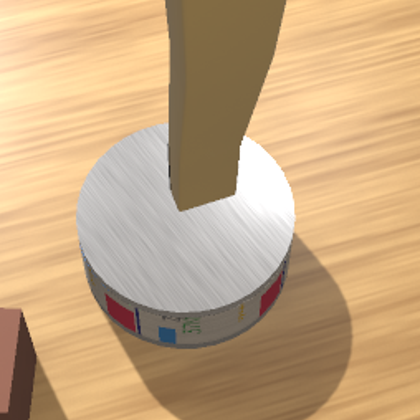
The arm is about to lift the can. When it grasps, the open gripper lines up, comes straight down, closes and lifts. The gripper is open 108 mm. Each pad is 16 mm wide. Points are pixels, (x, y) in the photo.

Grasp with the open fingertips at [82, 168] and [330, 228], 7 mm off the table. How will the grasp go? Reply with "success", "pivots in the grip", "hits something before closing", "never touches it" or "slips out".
success
